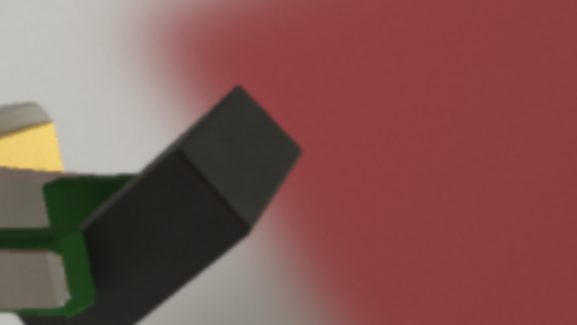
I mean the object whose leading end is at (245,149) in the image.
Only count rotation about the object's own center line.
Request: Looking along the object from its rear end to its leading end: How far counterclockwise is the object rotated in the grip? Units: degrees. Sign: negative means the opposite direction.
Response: -10
